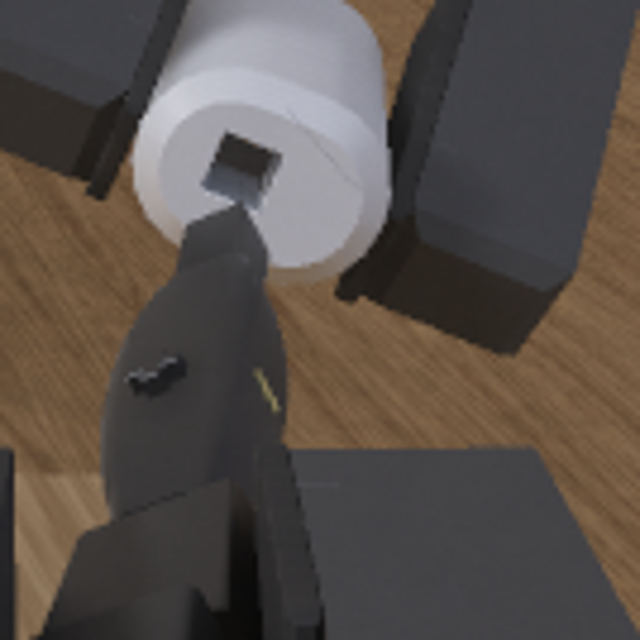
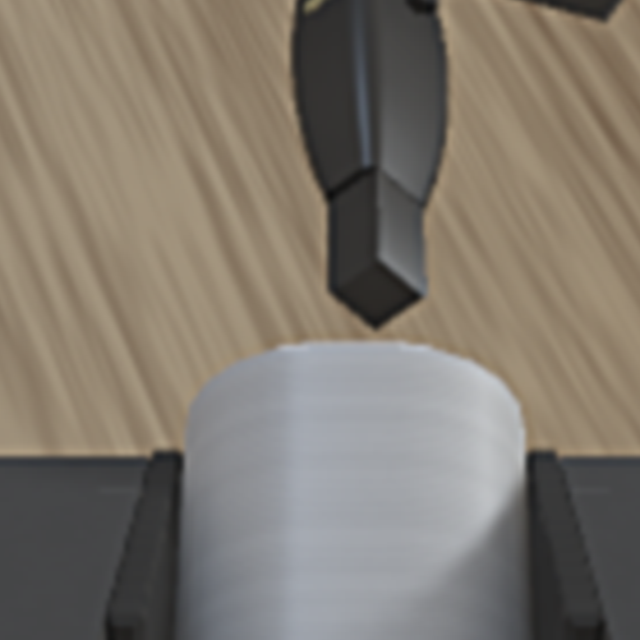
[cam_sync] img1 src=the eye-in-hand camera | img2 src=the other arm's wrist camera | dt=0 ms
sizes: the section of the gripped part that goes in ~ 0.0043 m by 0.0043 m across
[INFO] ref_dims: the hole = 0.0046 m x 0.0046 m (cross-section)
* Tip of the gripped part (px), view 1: (228, 237)
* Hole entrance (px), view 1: (242, 172)
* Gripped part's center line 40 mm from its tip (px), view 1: (171, 531)
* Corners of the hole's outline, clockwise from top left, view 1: (224, 131), (284, 156), (259, 212), (200, 188)
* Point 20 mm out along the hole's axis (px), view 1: (231, 254)
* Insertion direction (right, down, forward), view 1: [0.10, -0.28, 0.95]
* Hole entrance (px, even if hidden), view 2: (382, 400)
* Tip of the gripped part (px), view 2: (377, 295)
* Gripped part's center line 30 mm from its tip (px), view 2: (368, 17)
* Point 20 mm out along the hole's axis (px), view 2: (379, 153)
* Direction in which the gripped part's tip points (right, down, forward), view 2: [0.01, 0.59, -0.81]
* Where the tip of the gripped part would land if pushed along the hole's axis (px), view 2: (378, 423)
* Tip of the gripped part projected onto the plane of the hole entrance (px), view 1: (233, 198)
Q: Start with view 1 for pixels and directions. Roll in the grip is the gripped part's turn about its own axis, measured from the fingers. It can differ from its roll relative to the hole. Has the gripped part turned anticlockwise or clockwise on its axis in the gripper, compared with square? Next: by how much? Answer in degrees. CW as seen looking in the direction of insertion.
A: Anticlockwise, 26°
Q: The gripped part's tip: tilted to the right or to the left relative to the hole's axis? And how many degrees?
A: Right, 1°
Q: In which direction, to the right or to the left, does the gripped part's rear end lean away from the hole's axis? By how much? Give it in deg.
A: Left, 1°
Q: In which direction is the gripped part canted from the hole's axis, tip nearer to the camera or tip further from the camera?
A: Nearer
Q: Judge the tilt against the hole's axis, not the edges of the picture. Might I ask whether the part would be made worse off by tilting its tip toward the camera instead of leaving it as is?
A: Yes
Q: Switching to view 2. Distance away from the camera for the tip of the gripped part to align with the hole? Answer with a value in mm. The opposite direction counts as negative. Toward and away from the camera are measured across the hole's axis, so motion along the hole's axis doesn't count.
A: -2.0
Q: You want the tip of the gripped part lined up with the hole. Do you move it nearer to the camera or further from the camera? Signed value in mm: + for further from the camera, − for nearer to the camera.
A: -2.0
